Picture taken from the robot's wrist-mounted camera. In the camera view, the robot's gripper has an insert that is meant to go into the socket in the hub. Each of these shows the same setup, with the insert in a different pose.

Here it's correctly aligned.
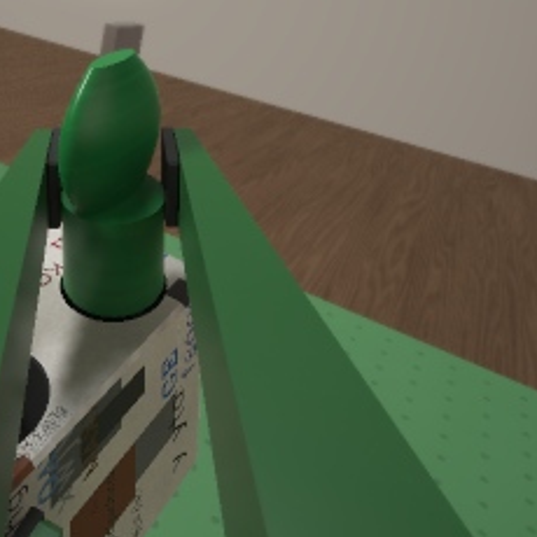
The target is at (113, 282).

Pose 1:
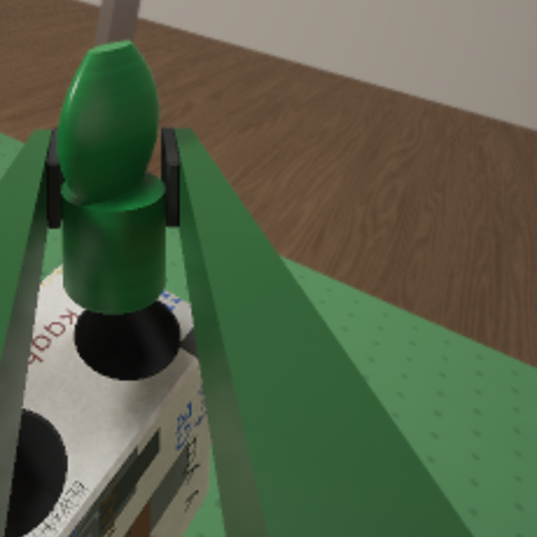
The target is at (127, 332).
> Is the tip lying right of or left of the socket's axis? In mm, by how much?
2.5 mm left
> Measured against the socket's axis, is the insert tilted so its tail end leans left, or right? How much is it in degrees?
1° left
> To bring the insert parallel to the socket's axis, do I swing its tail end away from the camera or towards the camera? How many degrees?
12° towards
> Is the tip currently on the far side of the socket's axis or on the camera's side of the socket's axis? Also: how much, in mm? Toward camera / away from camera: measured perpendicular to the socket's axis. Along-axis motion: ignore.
0.1 mm to the camera's side
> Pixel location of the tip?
(114, 283)

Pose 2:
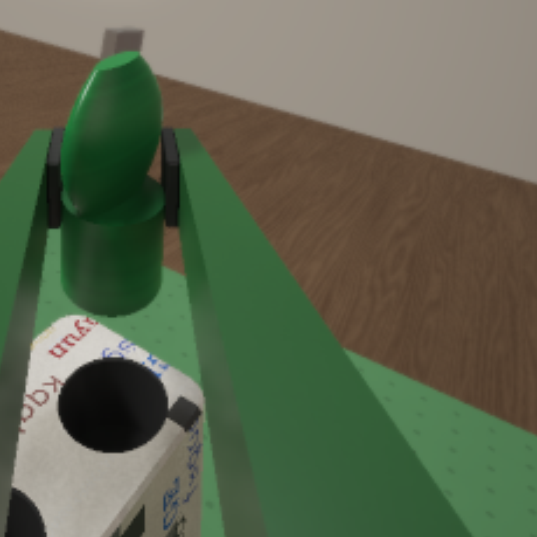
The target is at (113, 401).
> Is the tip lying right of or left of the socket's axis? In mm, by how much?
0.3 mm left
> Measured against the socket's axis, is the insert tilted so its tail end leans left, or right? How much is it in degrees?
2° right
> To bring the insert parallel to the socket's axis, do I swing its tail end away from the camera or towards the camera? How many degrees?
1° away
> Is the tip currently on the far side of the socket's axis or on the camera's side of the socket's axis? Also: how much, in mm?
7.8 mm to the far side
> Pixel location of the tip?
(111, 281)

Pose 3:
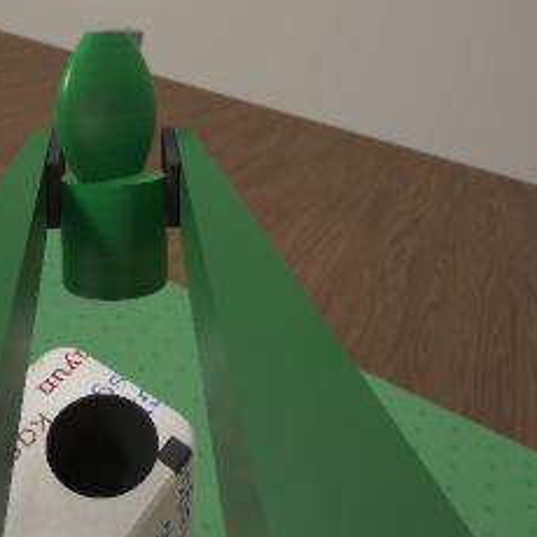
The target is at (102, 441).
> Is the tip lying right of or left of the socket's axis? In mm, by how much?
2.7 mm right
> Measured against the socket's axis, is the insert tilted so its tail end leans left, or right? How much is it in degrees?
2° left
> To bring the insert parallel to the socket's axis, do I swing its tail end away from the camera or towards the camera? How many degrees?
20° towards
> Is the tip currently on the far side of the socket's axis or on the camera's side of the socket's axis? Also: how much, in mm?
4.6 mm to the far side
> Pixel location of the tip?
(115, 282)

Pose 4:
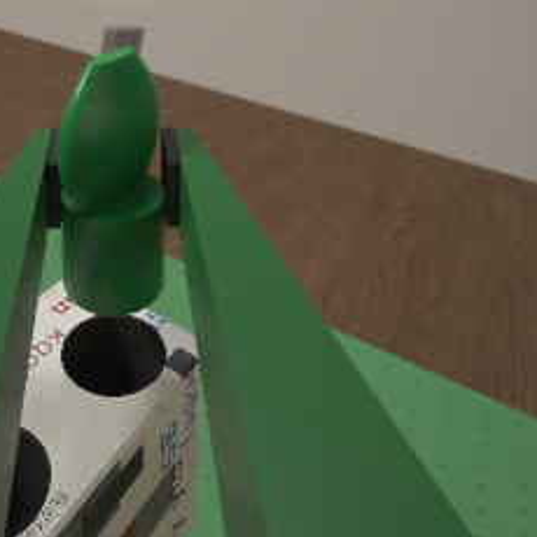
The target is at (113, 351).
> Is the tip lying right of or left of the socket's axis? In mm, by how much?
0.1 mm right
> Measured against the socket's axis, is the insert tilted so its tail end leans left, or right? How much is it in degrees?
0°
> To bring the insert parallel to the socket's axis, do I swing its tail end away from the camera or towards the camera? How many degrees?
2° towards
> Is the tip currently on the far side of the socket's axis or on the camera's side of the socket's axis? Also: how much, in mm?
0.0 mm
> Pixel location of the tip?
(113, 282)

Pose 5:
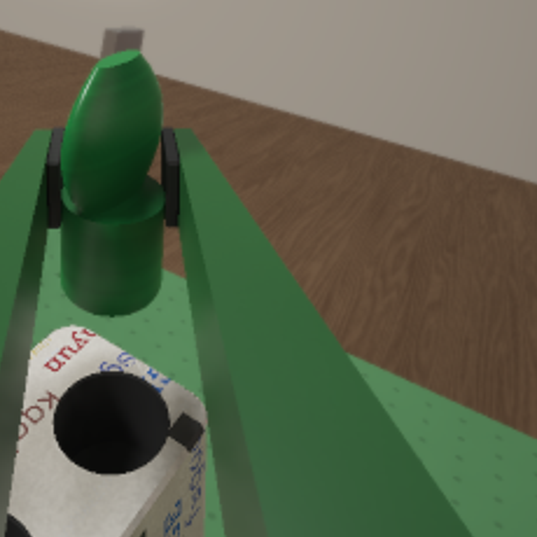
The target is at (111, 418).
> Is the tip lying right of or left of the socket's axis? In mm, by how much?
0.0 mm
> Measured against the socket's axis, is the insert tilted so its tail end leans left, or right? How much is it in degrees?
2° right
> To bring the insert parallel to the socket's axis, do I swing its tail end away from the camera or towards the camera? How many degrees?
0°
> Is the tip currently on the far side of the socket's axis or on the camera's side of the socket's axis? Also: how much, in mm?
13.4 mm to the far side
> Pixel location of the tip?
(110, 281)
